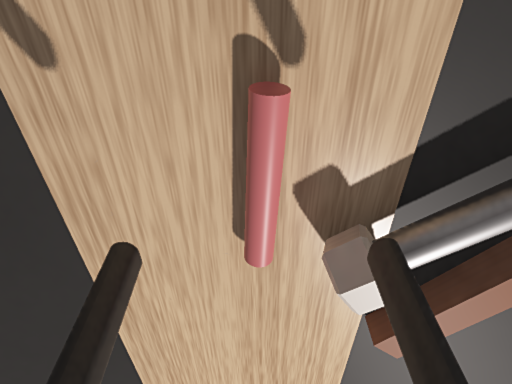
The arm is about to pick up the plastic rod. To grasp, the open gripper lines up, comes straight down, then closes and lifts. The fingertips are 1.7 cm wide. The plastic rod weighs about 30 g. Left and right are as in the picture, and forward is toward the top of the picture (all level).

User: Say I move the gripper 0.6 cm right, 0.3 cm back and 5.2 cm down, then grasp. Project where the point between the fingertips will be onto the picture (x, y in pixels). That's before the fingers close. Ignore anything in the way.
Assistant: (265, 187)

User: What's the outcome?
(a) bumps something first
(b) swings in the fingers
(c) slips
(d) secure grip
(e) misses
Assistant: d
